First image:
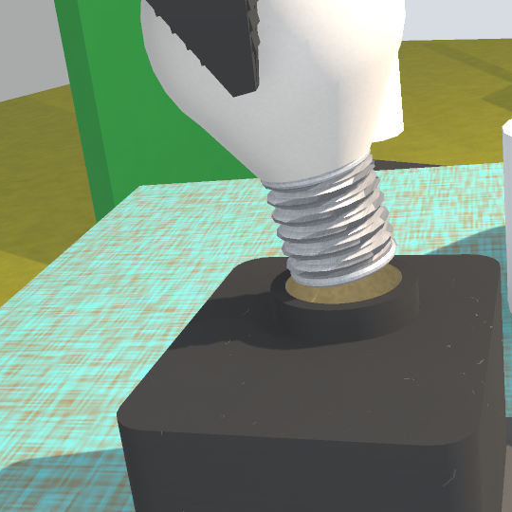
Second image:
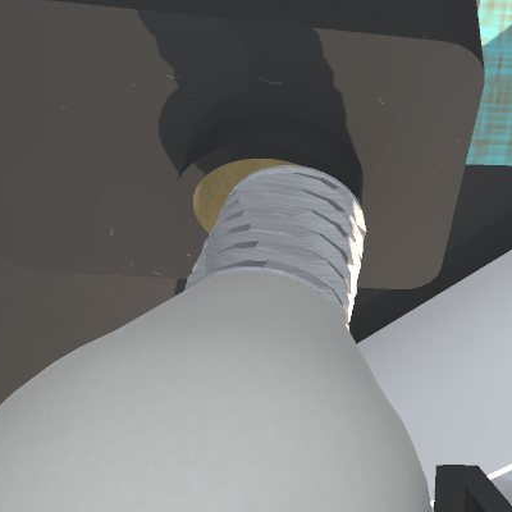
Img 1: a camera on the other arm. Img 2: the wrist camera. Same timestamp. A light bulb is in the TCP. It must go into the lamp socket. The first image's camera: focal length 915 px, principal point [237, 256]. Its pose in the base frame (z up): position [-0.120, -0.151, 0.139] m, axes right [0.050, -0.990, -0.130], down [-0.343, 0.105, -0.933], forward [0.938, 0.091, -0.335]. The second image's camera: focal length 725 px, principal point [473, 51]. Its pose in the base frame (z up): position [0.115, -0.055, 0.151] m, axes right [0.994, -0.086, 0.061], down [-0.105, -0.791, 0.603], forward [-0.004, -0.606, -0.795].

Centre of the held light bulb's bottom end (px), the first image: [344, 263]
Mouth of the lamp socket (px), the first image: [343, 280]
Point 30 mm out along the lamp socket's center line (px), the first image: [330, 151]
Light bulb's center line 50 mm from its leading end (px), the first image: [283, 53]
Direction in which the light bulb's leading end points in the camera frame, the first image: [0.30, 0.89, 0.35]
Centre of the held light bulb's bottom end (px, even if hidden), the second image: [295, 219]
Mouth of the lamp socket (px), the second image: [268, 209]
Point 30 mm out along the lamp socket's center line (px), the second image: [235, 366]
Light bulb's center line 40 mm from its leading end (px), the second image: [232, 423]
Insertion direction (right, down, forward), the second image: [-0.06, -0.60, 0.80]
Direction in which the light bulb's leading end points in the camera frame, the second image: [-0.01, -0.46, 0.89]
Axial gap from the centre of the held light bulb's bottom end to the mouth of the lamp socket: 2 mm
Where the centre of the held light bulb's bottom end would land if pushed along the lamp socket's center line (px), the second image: [297, 209]
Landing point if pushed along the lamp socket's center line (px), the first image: [344, 271]
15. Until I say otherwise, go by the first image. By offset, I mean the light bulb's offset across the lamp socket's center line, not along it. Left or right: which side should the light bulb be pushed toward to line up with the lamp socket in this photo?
left
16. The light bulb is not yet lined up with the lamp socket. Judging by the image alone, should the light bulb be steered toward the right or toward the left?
Toward the left
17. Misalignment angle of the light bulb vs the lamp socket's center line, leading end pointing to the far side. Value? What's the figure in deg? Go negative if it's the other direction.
+2
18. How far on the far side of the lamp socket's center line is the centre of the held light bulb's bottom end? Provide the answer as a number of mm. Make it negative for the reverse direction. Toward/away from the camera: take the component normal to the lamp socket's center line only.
+5
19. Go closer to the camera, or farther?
Closer.
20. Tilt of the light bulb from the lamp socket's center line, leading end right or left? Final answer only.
Right
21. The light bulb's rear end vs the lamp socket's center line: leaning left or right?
Left
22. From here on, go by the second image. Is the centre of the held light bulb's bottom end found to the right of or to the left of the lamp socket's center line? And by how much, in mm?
Right, 5 mm
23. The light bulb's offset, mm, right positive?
5 mm
